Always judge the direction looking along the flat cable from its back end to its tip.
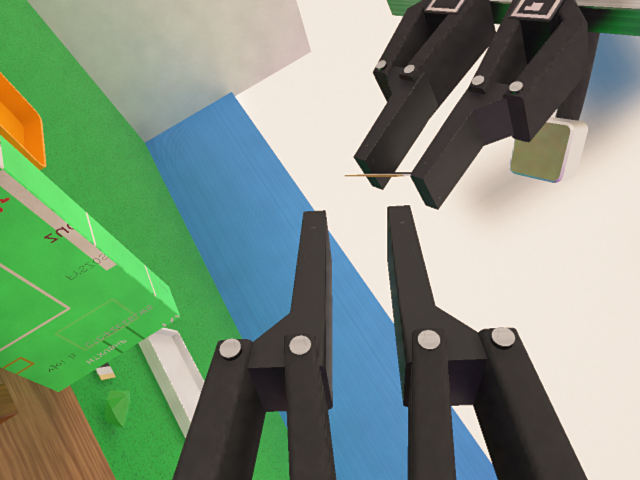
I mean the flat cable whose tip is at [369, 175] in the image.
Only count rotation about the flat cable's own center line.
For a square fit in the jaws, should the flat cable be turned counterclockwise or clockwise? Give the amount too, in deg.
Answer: 15° counterclockwise
